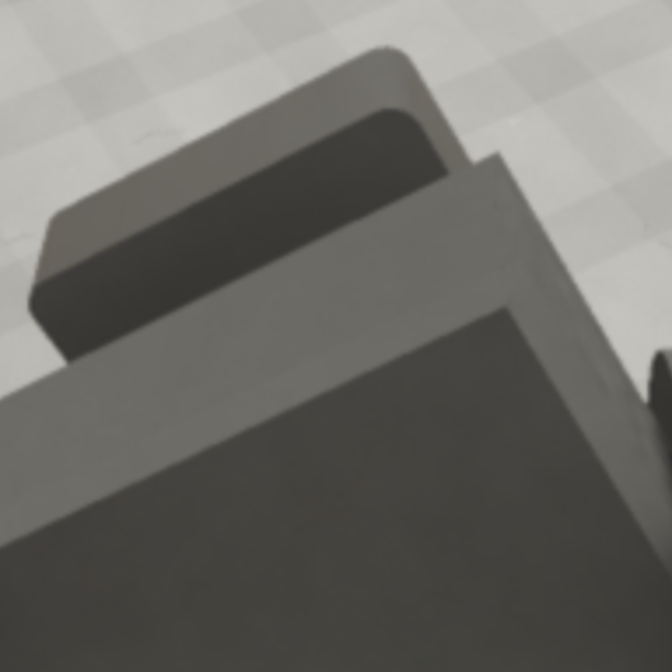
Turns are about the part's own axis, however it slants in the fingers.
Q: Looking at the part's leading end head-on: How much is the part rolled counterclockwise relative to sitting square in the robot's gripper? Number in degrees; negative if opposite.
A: -28
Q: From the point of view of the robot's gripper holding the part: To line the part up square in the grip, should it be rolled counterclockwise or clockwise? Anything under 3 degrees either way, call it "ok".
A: clockwise
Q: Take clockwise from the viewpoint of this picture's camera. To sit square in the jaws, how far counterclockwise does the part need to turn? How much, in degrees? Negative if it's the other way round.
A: -28
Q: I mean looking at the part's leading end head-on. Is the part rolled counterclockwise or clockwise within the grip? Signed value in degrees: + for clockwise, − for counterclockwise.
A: 28
